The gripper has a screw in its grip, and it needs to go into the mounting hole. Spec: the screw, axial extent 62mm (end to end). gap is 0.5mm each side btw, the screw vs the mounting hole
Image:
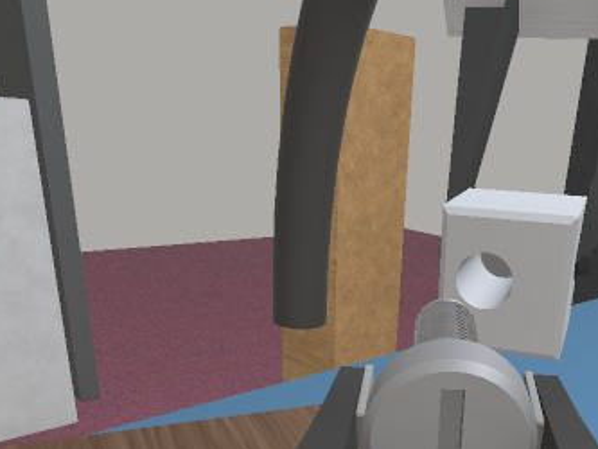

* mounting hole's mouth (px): (484, 281)
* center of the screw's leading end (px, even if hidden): (444, 326)
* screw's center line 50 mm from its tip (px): (448, 413)
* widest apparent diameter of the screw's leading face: 56 px
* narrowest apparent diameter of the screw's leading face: 53 px
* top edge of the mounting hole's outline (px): (485, 252)
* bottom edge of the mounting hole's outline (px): (482, 308)
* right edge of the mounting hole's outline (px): (512, 283)
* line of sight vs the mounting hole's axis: 19°
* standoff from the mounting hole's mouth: 30.4 mm
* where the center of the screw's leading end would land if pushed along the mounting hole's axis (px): (470, 293)

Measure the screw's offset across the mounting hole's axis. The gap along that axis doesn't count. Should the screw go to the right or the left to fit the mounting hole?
It should go to the right.

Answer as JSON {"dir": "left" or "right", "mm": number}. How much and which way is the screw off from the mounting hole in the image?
{"dir": "left", "mm": 4.0}

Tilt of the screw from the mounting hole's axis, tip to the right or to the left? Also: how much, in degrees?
left, 15°

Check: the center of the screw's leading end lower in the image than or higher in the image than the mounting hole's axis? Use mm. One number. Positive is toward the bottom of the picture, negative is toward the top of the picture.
4.1

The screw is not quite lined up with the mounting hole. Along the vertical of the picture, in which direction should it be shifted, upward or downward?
Upward
